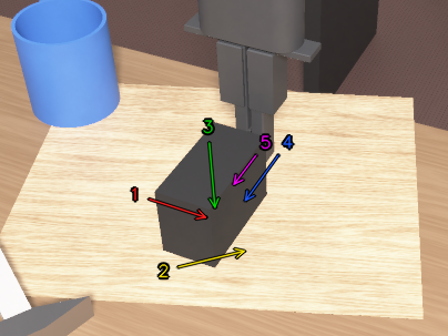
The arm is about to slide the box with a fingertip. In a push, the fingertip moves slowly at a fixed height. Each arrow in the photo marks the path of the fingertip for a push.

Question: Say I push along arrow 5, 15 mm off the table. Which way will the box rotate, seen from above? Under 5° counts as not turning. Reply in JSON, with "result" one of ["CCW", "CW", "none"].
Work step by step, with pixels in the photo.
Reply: The push goes from (256, 155) to (234, 184).
In the photo, it goes mostly down.
The center of mass is at (214, 193). Projected to the push's height, it's at (215, 208).
The push's line passes through the center of mass.
Pushing down, through the center of mass, slides it with almost no turn.
Answer: {"result": "none"}
